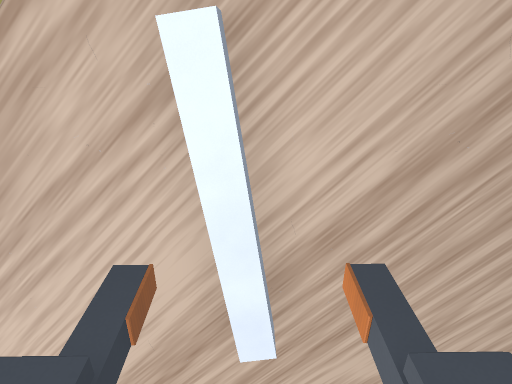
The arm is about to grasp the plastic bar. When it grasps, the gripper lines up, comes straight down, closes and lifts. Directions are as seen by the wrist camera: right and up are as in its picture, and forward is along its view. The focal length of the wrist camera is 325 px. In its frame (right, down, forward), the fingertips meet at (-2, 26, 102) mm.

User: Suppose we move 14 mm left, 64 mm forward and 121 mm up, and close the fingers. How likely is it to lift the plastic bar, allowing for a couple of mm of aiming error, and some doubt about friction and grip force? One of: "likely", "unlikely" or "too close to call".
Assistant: unlikely
